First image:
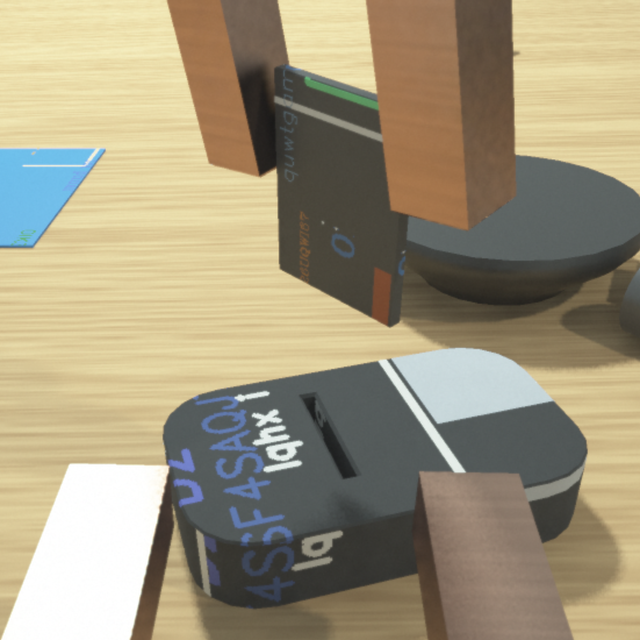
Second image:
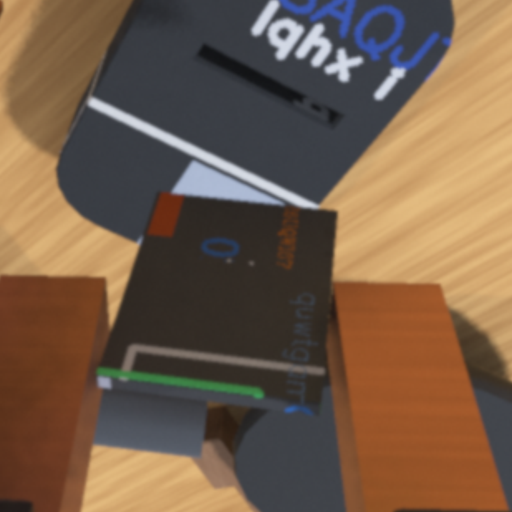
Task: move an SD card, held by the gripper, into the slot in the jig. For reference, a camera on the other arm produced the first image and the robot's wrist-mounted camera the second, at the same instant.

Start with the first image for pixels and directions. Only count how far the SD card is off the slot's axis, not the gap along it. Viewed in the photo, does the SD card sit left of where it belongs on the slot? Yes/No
No
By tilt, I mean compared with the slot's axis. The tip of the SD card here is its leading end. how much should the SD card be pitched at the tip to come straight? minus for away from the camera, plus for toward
+4°
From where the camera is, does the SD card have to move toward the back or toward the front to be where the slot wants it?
back
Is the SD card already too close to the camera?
Yes
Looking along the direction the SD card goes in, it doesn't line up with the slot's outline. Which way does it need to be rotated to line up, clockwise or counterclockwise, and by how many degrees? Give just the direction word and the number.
clockwise 28
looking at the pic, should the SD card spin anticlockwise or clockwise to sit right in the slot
clockwise
